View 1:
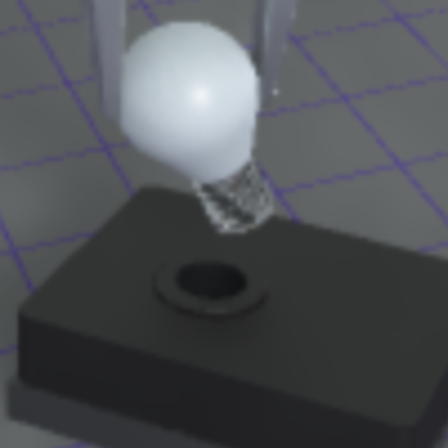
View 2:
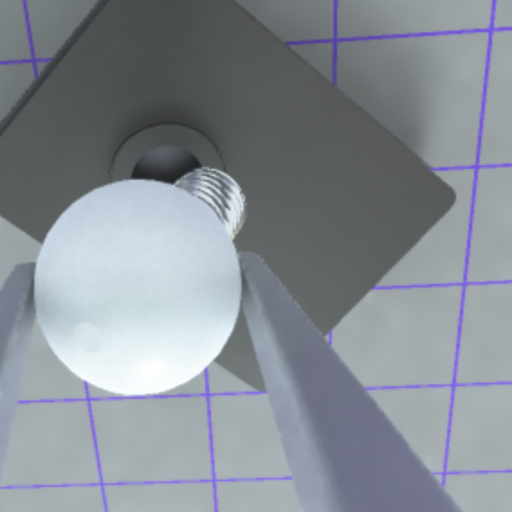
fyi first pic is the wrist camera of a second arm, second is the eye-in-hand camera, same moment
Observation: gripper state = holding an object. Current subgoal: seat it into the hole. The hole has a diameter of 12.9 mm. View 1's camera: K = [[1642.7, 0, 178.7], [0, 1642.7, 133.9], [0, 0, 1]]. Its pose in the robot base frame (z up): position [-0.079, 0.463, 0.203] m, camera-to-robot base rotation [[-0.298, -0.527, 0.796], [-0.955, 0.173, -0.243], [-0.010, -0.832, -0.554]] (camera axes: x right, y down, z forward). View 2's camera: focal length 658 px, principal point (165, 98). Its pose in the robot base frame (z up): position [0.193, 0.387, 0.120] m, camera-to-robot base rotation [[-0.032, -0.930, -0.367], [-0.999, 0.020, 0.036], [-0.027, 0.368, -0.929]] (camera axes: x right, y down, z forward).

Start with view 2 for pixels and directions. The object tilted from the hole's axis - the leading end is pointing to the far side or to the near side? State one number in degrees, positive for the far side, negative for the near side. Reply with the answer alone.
8
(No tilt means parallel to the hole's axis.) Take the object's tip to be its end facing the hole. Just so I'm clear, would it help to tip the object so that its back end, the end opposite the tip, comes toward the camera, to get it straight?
No
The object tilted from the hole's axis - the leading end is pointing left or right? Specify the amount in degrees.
Right, 25 degrees
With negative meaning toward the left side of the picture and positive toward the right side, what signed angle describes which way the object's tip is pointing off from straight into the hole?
+25°
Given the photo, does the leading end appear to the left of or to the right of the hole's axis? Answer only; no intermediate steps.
Right
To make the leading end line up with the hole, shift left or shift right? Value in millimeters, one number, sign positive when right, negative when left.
-6.1
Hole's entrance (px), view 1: (211, 279)
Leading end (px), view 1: (245, 213)
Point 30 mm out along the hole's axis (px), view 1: (221, 128)
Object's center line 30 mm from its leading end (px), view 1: (178, 77)
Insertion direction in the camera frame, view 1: [-0.05, 0.89, 0.45]
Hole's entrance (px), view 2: (168, 181)
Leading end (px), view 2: (211, 202)
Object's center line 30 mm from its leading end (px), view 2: (125, 296)
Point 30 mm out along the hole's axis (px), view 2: (183, 271)
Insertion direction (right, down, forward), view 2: [-0.06, -0.27, 0.96]
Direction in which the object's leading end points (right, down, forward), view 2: [0.39, -0.22, 0.90]
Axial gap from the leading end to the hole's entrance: 12.1 mm
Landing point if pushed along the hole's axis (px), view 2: (202, 173)
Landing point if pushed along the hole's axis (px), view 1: (240, 272)
